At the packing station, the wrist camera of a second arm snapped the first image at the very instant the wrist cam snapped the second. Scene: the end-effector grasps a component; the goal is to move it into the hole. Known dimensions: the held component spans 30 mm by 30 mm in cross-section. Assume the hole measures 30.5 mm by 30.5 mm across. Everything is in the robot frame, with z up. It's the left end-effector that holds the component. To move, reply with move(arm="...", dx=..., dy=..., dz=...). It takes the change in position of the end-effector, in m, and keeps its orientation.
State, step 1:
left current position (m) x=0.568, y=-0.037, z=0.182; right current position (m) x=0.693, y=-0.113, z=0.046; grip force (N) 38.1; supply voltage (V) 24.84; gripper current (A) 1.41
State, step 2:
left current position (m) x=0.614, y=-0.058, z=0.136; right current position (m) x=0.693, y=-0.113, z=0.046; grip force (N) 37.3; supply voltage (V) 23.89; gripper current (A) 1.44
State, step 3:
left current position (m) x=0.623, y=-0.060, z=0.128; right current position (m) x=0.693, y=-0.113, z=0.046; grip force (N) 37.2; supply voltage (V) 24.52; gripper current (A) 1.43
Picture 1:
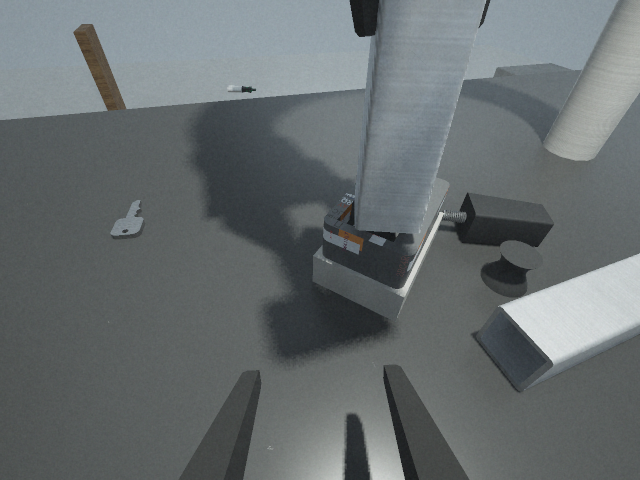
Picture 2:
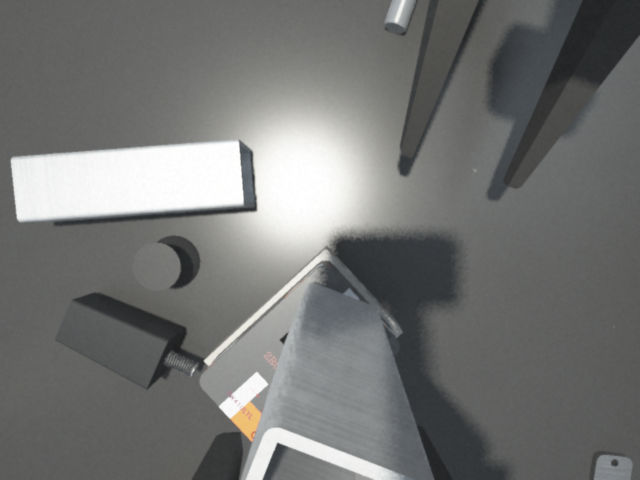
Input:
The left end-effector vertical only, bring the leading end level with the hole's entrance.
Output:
move(arm="left", dx=0.000, dy=0.000, dz=-0.006)
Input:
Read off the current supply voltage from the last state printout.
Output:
24.52 V
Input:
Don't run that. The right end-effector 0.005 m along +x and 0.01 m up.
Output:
move(arm="right", dx=0.005, dy=0.000, dz=0.010)
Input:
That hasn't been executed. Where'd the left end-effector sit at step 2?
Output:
x=0.614, y=-0.058, z=0.136
